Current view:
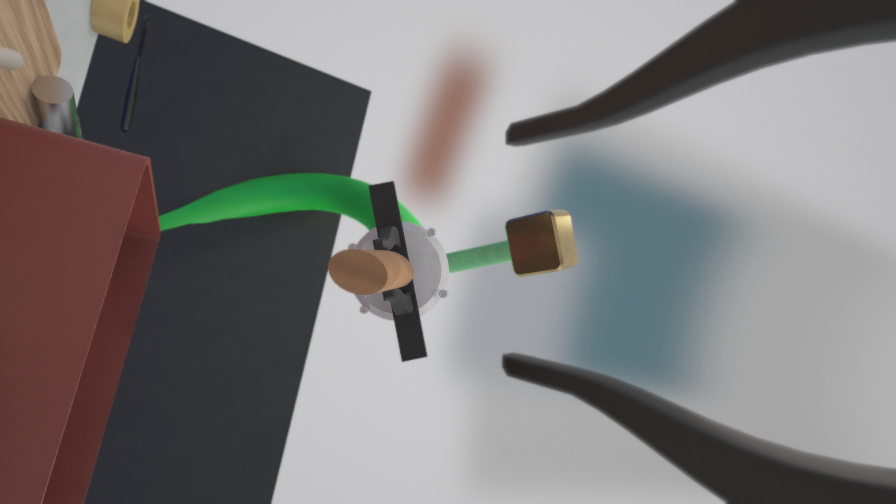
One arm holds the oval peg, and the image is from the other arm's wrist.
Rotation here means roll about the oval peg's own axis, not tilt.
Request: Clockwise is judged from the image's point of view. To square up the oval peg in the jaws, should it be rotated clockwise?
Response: no
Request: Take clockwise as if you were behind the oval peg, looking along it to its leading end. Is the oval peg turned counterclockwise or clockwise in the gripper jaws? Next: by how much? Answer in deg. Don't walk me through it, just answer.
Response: 27° counterclockwise
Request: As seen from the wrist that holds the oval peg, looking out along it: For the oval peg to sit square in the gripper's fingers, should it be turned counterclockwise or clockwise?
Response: clockwise
